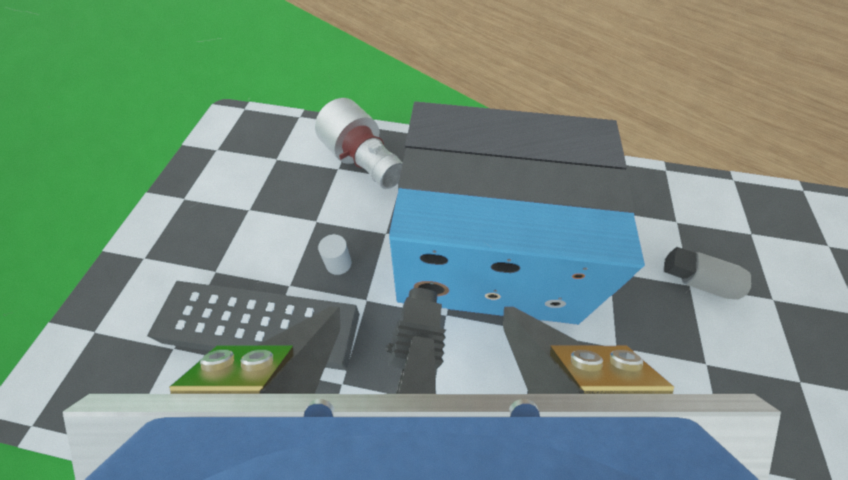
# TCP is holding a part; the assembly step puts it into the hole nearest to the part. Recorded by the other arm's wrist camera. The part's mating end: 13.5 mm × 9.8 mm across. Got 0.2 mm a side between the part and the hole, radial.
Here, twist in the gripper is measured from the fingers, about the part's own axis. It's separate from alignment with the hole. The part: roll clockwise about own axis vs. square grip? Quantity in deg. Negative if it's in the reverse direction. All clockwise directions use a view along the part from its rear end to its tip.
4.2

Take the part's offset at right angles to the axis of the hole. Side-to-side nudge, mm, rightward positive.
3 mm

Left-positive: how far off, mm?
3 mm

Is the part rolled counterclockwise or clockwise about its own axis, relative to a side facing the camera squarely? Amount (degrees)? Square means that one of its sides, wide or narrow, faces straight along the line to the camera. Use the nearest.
9.0° clockwise

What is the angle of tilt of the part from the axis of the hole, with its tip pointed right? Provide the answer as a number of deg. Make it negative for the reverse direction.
0.0

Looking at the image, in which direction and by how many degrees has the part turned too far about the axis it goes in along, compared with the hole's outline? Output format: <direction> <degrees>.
clockwise 11.0

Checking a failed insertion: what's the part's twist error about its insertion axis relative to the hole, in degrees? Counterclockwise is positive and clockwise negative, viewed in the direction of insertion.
-11.0°

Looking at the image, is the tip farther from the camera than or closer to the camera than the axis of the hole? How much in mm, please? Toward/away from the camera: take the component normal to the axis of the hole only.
4 mm closer
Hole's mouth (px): [433, 259]
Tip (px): [423, 292]
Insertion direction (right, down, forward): [0.12, -0.84, 0.53]
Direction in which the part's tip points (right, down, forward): [0.12, -0.84, 0.53]
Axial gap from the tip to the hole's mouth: 20 mm
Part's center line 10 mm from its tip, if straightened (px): [420, 313]
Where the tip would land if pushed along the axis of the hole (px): [428, 254]
